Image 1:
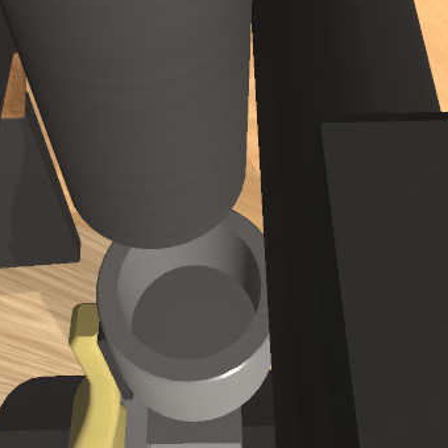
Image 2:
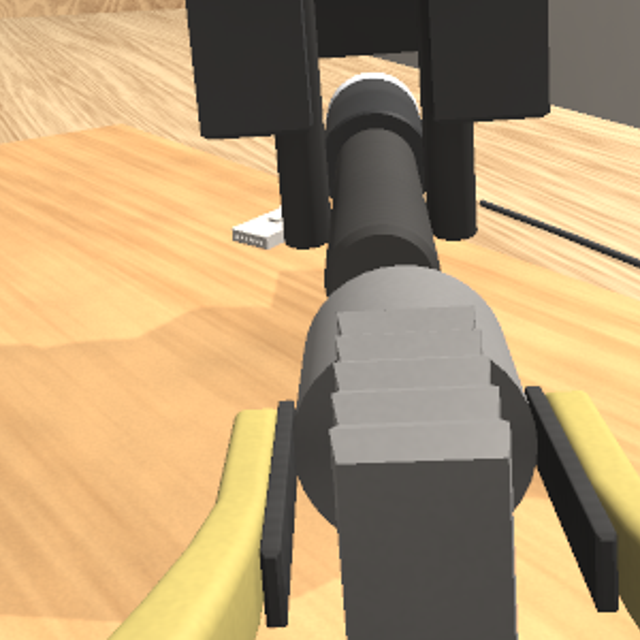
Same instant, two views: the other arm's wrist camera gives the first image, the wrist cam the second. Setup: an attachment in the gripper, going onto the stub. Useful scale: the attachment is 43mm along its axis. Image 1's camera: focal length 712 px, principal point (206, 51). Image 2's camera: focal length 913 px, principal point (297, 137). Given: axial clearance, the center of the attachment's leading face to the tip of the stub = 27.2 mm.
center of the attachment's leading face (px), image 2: (404, 360)
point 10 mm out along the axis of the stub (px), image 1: (164, 215)
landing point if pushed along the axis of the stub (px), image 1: (177, 179)
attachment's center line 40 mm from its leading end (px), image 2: (429, 601)
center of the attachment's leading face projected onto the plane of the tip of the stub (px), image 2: (396, 275)
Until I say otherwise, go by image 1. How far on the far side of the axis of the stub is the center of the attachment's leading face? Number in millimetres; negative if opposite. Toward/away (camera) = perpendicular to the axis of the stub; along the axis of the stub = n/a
-1.3
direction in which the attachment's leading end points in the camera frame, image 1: [-0.02, -0.63, -0.77]
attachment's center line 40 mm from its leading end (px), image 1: (199, 372)
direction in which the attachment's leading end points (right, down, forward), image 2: [0.07, -0.22, 0.97]
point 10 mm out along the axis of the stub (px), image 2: (384, 310)
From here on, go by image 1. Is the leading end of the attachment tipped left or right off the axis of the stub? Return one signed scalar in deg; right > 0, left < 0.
0
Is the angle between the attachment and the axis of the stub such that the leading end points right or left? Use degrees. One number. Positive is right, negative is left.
0
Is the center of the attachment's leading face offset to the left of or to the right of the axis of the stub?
right
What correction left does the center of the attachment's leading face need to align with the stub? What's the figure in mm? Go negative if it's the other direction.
1.8
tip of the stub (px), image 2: (383, 283)
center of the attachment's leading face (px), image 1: (189, 284)
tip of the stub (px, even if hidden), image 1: (157, 169)
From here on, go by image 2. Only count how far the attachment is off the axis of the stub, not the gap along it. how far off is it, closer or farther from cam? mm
closer, 1.0 mm
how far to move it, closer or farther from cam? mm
farther, 1.0 mm
